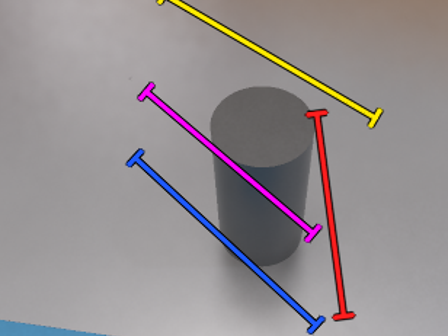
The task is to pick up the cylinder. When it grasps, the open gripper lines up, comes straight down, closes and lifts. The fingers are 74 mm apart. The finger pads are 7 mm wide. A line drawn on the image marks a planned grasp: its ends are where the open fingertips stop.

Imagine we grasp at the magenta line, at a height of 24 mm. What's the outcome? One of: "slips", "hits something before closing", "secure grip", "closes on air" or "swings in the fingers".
secure grip
